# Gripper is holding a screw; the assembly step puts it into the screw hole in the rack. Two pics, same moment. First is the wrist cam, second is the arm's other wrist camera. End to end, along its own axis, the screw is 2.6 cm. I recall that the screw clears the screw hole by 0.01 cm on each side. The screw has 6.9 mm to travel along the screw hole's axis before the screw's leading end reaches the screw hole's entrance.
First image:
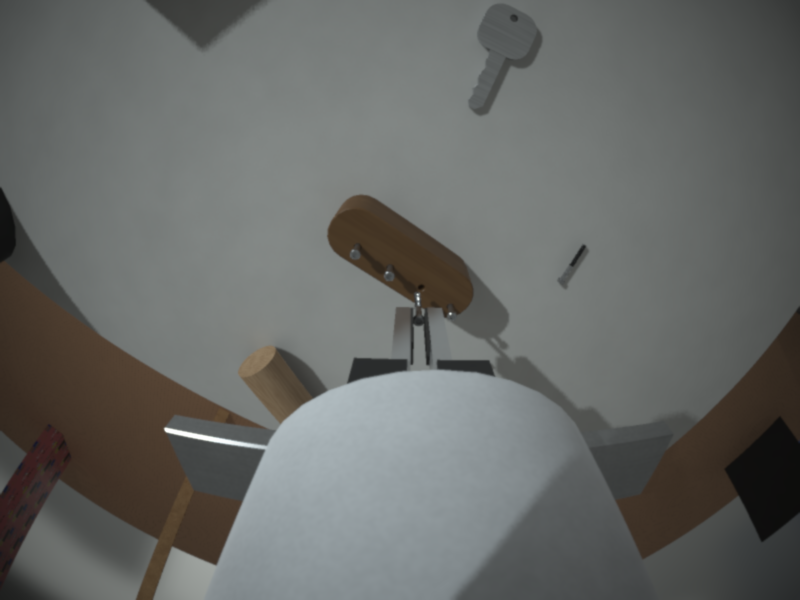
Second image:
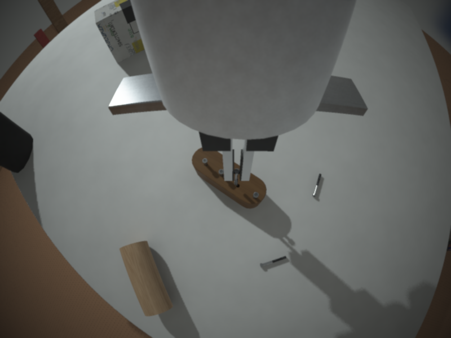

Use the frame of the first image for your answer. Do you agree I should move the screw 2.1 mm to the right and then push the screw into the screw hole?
No. Tilt the screw's rear end 5° away from the viewer, pivoting on its leading end. Then make that move, and push it straight in.

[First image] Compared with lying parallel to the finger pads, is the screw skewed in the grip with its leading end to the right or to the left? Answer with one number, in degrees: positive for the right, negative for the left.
0
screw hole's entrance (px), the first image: [421, 287]
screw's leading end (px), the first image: [417, 294]
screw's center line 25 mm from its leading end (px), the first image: [418, 320]
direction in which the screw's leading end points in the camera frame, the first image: [0.02, -0.41, 0.91]
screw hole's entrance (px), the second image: [238, 185]
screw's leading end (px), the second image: [235, 183]
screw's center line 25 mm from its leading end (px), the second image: [236, 171]
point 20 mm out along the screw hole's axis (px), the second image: [238, 179]
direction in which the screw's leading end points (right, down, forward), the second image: [0.02, 0.43, 0.90]
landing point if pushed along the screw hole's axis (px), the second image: [235, 185]
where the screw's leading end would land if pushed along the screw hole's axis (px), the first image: [417, 287]
